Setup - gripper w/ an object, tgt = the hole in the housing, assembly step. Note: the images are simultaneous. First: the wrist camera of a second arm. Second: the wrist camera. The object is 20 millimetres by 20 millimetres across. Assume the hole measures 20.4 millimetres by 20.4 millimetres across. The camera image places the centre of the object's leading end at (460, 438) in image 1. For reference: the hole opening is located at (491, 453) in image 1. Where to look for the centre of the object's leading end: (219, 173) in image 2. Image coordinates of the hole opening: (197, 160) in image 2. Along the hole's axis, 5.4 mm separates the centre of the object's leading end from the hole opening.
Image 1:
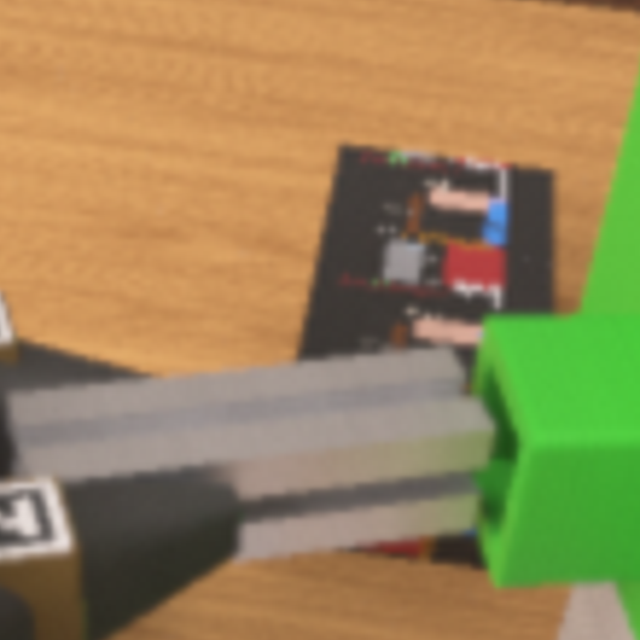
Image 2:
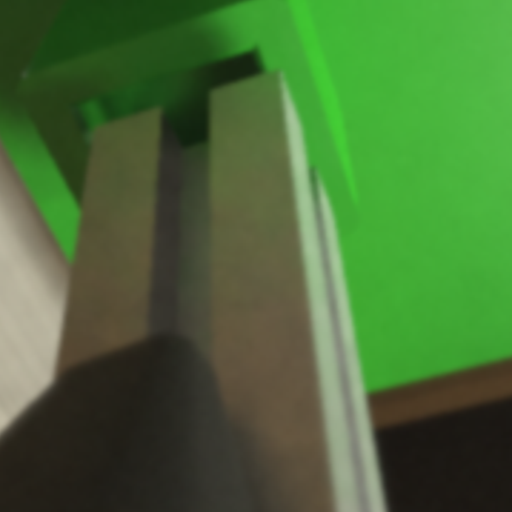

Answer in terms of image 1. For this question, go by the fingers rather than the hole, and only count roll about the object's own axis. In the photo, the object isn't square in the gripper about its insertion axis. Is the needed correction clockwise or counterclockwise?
Counterclockwise
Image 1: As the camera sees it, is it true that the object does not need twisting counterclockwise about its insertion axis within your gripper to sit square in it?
No
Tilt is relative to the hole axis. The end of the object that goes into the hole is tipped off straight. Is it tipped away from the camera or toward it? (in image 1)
away
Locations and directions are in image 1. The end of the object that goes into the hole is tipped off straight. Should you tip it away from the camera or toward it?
toward
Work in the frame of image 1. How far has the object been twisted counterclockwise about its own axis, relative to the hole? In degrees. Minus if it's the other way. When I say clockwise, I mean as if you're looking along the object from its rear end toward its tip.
-0.3
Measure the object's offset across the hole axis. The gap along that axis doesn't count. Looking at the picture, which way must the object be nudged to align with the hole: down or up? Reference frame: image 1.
Down
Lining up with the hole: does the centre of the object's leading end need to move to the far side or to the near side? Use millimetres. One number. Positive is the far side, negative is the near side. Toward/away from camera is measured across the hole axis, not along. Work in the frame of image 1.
1.8
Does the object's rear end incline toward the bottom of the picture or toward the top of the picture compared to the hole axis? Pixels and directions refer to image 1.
Down
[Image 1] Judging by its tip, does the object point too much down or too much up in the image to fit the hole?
up
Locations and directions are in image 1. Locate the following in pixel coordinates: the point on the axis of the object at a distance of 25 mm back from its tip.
(304, 457)
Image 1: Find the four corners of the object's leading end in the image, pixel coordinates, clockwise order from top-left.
(449, 346), (494, 428), (472, 529), (430, 446)
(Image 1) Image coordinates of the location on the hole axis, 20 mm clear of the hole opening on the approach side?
(365, 457)
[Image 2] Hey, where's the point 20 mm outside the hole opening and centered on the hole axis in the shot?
(184, 260)
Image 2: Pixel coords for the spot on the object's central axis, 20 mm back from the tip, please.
(223, 304)
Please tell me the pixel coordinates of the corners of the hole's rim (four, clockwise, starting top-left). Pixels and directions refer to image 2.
(76, 108), (252, 51), (309, 207), (149, 254)
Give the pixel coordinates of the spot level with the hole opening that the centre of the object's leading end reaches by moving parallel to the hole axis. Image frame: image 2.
(221, 150)
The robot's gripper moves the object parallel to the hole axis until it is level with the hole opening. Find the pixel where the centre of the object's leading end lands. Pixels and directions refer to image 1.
(494, 436)
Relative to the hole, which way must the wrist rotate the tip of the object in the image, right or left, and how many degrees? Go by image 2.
Right, 3.7 degrees
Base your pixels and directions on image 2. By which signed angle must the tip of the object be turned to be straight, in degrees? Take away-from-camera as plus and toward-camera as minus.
+6.9°
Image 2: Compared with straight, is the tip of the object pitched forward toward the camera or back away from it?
The tip is pitched forward toward the camera.
